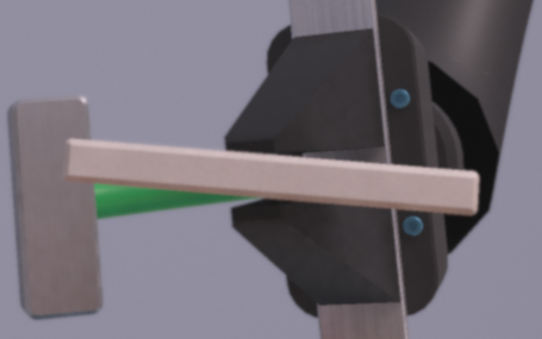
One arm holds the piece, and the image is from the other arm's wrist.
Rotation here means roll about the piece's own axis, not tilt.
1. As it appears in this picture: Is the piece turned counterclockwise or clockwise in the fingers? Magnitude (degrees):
9° clockwise

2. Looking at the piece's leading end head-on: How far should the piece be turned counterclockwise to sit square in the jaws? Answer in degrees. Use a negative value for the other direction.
9

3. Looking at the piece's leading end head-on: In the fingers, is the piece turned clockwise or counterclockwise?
Clockwise
